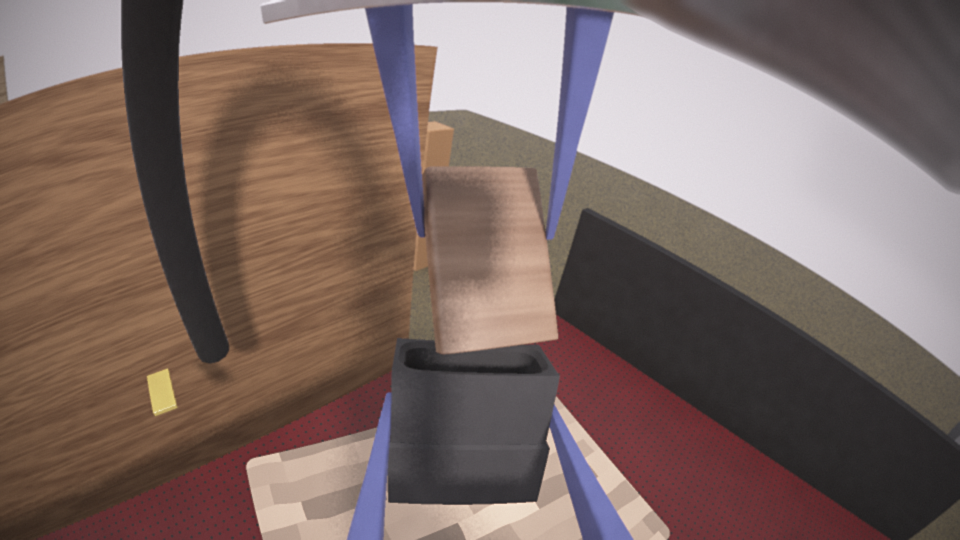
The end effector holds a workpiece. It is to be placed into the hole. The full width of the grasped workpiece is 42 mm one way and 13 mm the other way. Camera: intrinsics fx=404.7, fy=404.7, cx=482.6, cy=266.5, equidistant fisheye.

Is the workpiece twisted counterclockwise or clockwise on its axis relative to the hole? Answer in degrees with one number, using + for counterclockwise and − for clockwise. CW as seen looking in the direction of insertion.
9.1
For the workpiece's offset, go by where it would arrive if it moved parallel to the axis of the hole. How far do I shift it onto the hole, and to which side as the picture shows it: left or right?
8.2 mm to the left
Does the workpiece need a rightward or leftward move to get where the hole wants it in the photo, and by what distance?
Leftward, 8.2 mm
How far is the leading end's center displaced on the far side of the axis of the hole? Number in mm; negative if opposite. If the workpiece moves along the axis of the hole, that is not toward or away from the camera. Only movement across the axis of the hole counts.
-4.9
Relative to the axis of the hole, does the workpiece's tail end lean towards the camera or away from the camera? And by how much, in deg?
Away, 18.5°
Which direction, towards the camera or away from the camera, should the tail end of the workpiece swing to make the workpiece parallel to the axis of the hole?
Towards
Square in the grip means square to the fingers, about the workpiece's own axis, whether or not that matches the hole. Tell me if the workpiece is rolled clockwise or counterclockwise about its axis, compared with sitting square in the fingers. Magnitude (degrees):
Counterclockwise, 17.0°
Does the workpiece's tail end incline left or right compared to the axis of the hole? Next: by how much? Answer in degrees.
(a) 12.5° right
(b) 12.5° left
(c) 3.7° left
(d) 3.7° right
b
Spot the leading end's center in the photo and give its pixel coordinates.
[498, 346]
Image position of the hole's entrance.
[473, 357]
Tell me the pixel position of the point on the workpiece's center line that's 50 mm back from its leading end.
[483, 205]
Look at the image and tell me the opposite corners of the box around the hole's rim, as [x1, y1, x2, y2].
[404, 343, 542, 371]
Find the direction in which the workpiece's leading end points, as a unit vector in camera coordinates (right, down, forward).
[0.10, 0.99, -0.12]
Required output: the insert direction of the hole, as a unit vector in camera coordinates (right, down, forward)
[-0.10, 0.97, 0.20]
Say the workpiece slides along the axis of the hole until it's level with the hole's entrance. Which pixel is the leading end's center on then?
[495, 365]
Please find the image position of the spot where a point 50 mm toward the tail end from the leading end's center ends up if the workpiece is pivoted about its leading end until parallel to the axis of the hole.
[515, 200]
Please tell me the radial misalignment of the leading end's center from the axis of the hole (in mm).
9.5 mm
